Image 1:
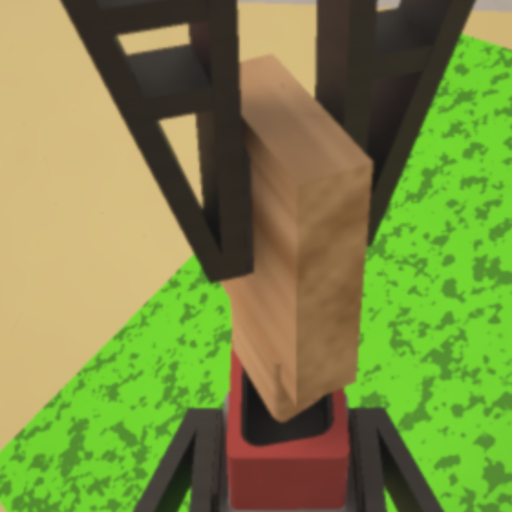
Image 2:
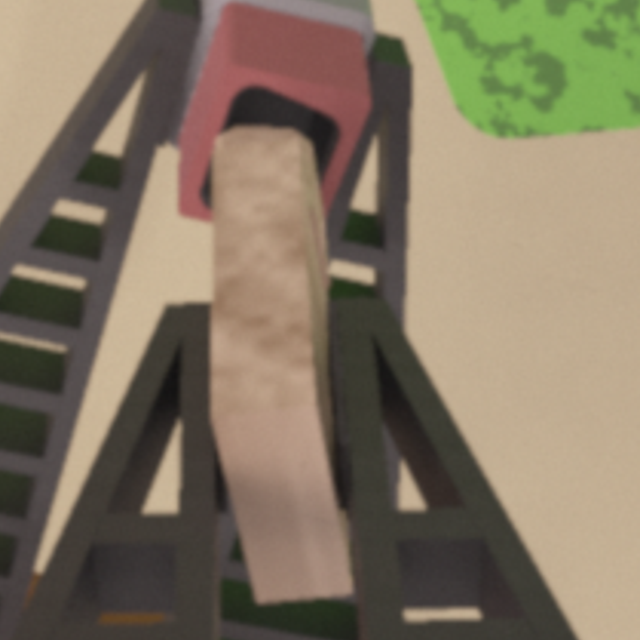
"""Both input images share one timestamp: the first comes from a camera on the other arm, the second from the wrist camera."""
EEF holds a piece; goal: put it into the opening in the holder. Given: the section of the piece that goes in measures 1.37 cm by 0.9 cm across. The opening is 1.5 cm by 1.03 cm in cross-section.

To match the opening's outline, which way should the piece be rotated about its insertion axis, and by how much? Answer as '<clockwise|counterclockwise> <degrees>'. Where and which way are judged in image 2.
clockwise 25
